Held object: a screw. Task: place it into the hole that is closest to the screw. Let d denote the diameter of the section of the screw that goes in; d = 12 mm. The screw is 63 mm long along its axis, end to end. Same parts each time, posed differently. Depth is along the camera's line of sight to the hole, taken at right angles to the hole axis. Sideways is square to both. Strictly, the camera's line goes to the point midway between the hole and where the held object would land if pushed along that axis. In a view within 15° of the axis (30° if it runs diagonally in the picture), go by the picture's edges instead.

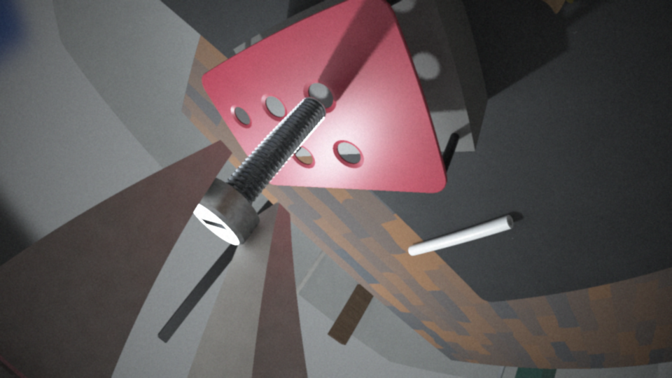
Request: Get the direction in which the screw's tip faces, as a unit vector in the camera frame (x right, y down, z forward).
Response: [0.47, -0.71, 0.52]

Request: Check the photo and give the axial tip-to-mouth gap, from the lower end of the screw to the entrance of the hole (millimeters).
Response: 6 mm

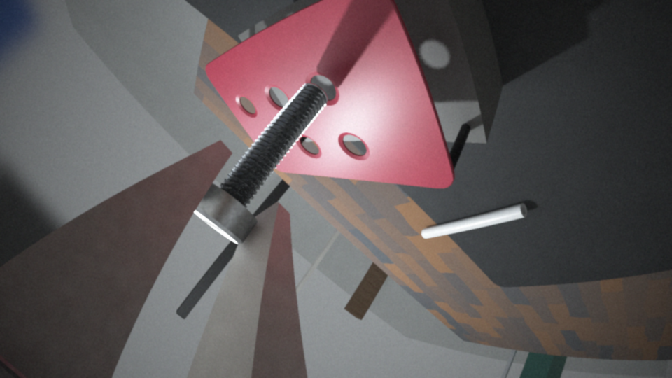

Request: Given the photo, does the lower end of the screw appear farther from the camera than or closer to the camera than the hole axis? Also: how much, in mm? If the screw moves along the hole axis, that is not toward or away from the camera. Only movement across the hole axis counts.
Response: closer, 2 mm

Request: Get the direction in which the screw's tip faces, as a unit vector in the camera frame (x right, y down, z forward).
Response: [0.51, -0.78, 0.37]

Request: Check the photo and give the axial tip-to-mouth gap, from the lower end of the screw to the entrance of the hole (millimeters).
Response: 6 mm
